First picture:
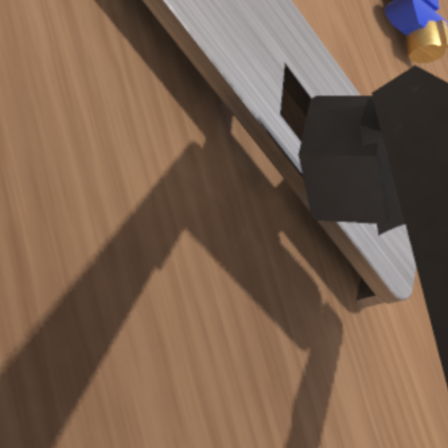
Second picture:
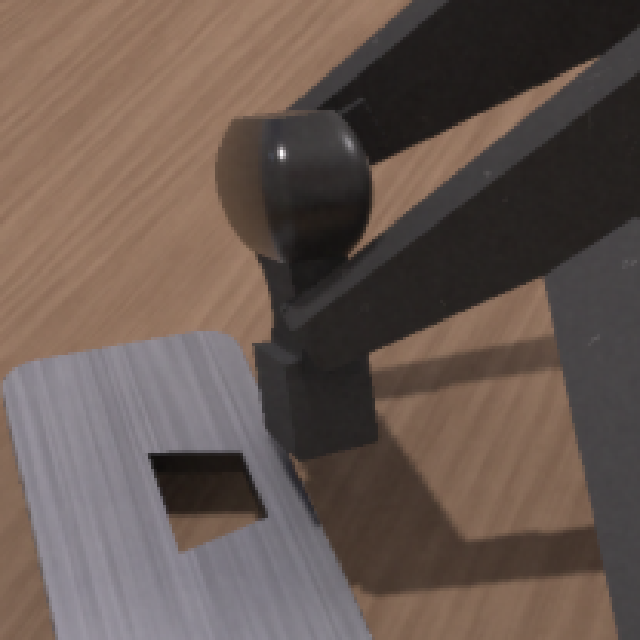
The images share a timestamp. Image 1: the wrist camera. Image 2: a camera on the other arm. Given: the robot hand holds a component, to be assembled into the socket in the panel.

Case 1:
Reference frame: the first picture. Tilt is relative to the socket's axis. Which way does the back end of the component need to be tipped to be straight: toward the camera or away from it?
The back end needs to be tipped toward the camera.
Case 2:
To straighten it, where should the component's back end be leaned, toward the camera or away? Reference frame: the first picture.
It should be leaned toward the camera.
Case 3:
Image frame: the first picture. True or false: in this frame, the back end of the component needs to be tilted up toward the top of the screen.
True
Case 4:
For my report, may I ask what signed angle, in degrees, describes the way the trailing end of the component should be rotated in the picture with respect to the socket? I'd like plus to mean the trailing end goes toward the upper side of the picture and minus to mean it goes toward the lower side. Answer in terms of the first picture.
+21.9°
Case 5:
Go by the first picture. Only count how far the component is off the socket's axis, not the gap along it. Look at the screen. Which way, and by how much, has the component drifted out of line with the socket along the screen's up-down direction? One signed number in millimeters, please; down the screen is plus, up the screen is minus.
+9.3 mm
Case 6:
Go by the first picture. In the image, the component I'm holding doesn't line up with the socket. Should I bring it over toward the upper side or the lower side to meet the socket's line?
upper
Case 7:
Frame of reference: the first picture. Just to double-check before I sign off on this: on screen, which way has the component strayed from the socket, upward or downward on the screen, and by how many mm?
Downward, 9.3 mm
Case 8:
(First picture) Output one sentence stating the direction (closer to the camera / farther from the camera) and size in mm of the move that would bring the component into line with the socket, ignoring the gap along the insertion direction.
Move it 18.5 mm farther from the camera.
